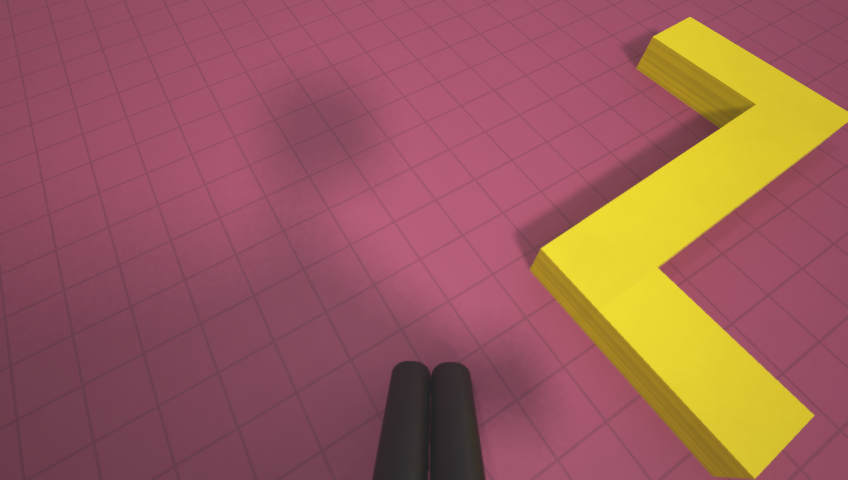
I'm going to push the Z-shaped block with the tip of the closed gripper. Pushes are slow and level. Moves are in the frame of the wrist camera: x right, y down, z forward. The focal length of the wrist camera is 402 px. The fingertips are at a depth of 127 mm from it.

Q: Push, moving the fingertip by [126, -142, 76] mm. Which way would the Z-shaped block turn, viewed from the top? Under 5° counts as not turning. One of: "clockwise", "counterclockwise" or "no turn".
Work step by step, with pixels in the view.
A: The push goes from [430, 372] to [678, 42].
In the view, it goes mostly up.
The center of mass is at [698, 190].
The push's line passes left of the center of mass.
Pushing up, left of the center of mass, turns it clockwise.
Answer: clockwise
